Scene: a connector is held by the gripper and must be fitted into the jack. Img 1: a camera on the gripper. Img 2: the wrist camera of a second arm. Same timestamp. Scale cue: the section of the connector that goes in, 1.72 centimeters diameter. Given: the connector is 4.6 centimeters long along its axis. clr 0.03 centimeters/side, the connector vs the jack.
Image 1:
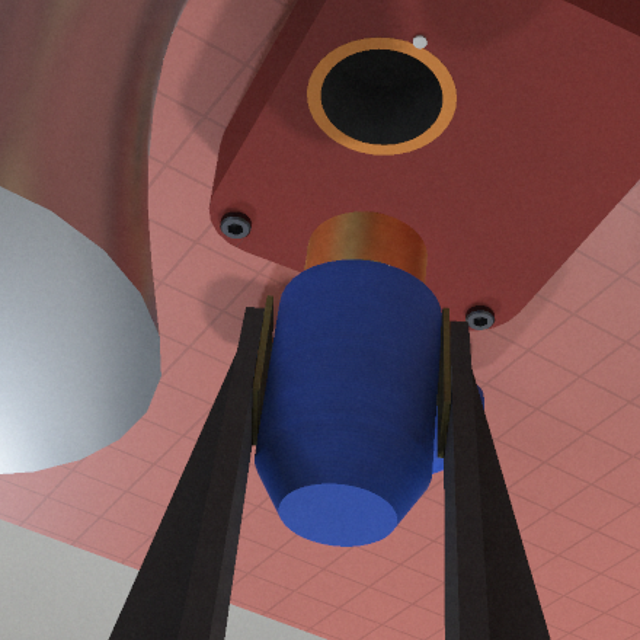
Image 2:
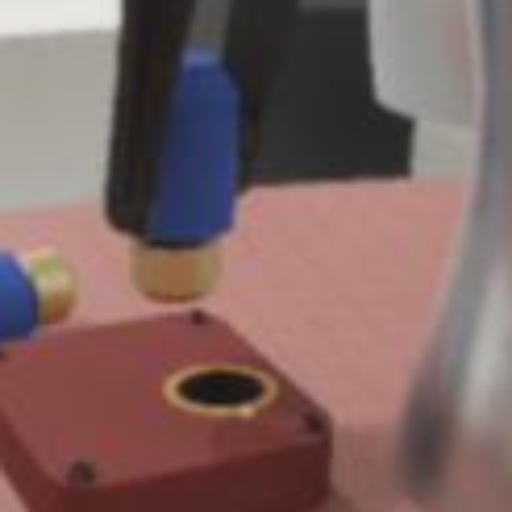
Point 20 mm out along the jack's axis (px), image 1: (376, 193)
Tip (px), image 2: (175, 293)
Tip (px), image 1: (369, 240)
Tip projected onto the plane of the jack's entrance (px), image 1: (373, 164)
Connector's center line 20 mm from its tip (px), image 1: (356, 348)
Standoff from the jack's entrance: 16 mm
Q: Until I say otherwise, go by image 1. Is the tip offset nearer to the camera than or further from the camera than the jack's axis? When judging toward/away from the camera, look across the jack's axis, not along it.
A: Further
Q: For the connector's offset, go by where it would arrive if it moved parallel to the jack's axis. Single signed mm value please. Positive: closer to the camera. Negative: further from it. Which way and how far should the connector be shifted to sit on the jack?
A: 13
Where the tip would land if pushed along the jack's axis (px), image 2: (174, 369)
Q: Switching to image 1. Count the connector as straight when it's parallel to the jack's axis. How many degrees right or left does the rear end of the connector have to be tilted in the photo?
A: 2° right.
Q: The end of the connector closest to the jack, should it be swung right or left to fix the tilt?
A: It should be swung left.
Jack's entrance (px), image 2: (220, 388)
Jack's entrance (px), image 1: (381, 98)
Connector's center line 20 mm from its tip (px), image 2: (175, 194)
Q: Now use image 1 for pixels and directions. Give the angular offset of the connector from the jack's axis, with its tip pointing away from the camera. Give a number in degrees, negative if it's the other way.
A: -2
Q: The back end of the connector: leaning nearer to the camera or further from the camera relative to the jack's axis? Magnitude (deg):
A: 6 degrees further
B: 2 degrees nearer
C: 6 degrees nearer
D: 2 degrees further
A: D
